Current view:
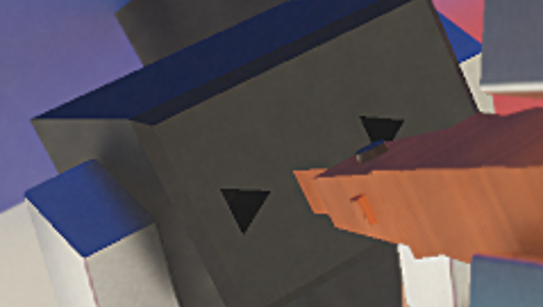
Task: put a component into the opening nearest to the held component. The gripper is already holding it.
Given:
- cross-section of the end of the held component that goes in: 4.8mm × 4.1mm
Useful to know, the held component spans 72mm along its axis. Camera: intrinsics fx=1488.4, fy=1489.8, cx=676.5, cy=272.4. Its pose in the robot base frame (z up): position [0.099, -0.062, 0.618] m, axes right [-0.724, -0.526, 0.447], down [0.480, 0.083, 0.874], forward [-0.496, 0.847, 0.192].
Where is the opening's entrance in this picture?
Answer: (244, 204)
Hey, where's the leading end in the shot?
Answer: (315, 185)
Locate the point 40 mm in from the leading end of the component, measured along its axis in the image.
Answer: (513, 184)
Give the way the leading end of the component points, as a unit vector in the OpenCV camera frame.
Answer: [-0.58, -0.04, 0.81]
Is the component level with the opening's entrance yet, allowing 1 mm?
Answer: no
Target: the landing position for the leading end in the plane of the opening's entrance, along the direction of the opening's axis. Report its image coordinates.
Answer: (234, 178)
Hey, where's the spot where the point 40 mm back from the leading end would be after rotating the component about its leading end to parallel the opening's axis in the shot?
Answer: (525, 204)
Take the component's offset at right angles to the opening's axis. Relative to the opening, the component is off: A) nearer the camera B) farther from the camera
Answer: A
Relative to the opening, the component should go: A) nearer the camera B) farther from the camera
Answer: B
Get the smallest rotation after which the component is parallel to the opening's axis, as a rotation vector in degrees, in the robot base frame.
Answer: [-3, 0, 0]
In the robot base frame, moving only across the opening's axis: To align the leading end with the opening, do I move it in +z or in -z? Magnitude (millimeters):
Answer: +z, 3 mm
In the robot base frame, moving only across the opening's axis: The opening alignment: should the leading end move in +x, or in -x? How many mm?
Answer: 0 mm
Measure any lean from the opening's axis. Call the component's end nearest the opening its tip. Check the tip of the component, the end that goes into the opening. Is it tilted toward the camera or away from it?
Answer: Away from it
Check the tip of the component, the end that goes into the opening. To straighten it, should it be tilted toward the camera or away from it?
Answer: Toward the camera
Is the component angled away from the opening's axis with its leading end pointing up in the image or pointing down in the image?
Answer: down
